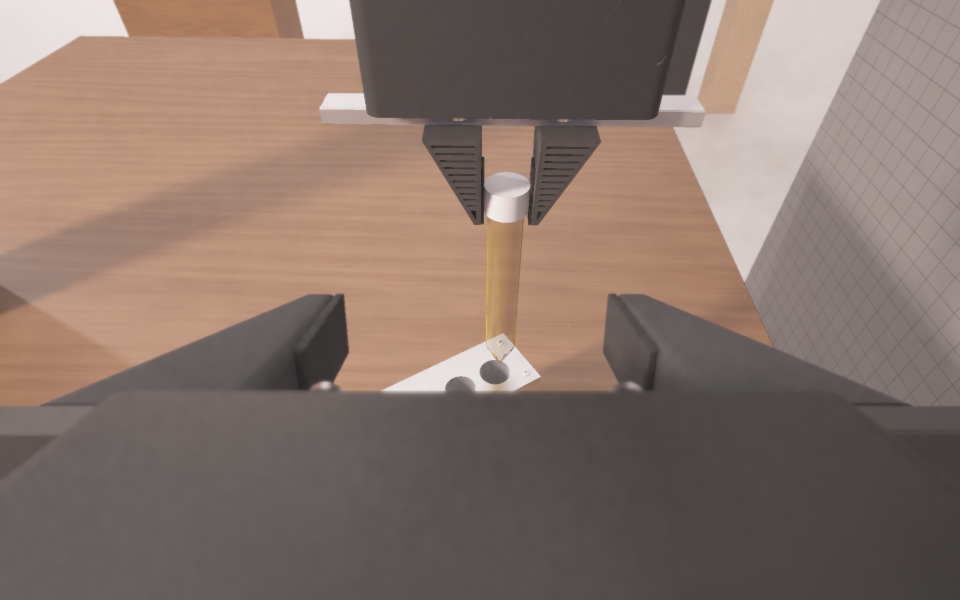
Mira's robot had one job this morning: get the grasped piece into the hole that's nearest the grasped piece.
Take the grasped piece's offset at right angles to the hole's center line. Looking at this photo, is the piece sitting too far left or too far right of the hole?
It's sitting too far right.
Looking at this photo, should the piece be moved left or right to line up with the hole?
It should be moved left.
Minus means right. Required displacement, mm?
2.3 mm
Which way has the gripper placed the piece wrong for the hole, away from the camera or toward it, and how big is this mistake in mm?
Away from the camera, 3.4 mm.
